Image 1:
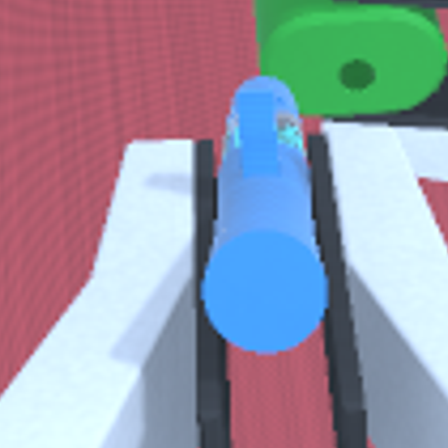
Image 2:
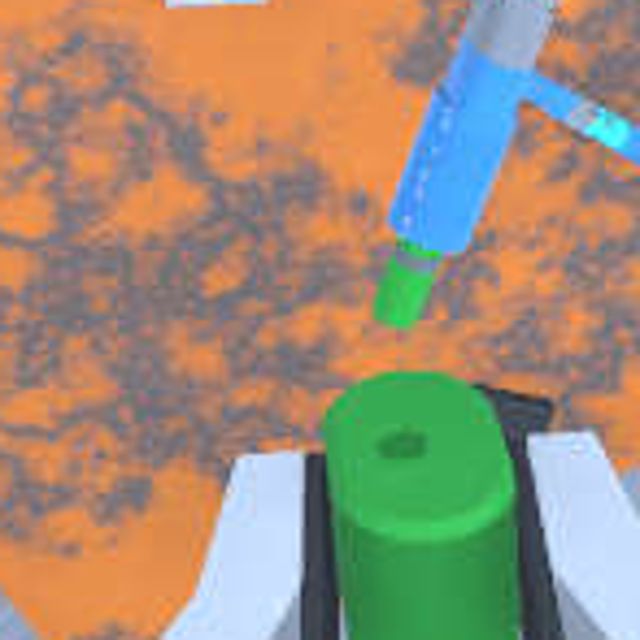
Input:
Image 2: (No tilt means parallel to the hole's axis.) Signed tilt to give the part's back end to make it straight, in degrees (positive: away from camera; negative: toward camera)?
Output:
-3°

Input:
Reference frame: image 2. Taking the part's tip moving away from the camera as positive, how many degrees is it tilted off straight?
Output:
-3°

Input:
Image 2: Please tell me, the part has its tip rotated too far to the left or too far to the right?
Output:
Too far to the left.

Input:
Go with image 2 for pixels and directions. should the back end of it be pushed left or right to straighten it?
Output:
left

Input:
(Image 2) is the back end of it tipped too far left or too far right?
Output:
right

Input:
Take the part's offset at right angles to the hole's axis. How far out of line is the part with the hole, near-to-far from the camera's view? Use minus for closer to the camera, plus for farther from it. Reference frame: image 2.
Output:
+10.3 mm

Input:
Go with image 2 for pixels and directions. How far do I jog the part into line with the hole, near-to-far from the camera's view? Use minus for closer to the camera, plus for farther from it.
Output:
-10.3 mm
